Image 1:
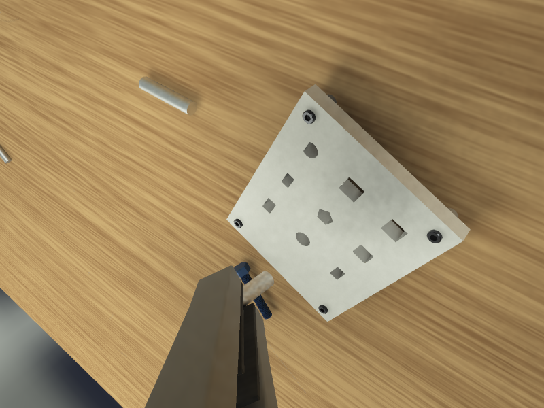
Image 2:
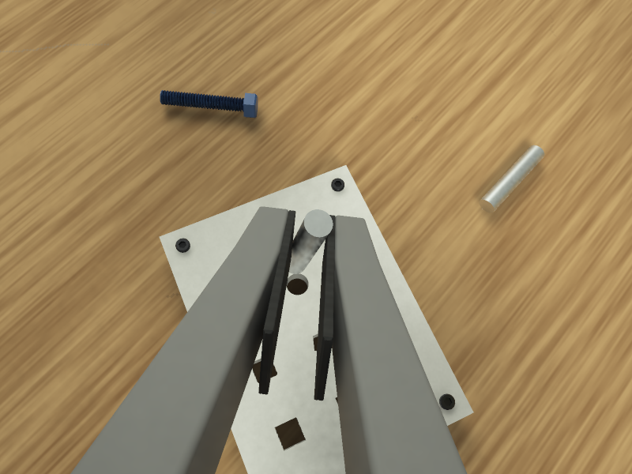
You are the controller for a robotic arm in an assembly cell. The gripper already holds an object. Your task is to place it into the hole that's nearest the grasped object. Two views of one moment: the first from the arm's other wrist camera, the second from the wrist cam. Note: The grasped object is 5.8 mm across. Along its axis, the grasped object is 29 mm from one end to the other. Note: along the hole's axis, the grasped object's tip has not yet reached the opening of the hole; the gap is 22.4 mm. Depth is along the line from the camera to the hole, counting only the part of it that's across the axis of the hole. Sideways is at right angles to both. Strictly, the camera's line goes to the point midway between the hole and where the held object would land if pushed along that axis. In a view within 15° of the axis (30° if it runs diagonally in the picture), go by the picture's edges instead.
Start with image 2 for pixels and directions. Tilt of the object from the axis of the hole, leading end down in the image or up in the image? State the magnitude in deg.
up, 1 degree
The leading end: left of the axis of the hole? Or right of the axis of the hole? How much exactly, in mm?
left, 1.0 mm
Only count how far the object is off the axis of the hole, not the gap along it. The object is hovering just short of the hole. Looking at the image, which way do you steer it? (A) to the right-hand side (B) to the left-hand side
A
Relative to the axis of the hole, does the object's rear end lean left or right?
right
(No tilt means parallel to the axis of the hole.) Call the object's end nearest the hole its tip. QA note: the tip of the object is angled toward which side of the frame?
Left
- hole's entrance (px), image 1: [302, 239]
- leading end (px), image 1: [267, 278]
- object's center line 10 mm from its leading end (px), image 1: [247, 293]
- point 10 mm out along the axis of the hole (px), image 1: [287, 254]
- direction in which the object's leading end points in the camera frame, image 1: [0.67, -0.39, 0.63]
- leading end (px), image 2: [295, 262]
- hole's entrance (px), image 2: [297, 284]
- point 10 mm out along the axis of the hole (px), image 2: [298, 275]
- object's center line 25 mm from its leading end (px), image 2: [314, 229]
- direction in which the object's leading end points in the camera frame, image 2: [-0.20, 0.31, 0.93]
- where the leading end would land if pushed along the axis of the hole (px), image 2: [294, 284]
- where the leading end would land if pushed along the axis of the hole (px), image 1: [304, 241]
